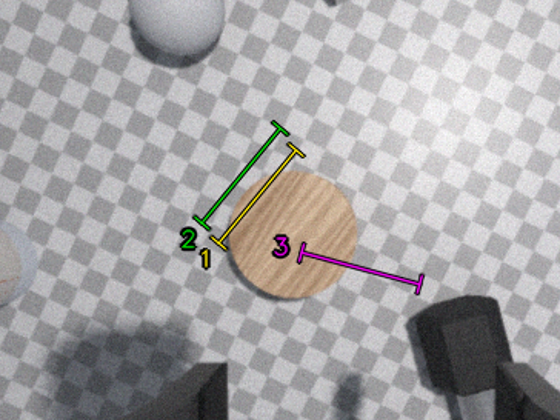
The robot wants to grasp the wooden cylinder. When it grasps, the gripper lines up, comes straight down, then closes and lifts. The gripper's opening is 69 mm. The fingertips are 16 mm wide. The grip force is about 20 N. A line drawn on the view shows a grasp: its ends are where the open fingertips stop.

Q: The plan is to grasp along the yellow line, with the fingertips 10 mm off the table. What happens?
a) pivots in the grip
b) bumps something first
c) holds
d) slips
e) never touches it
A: d
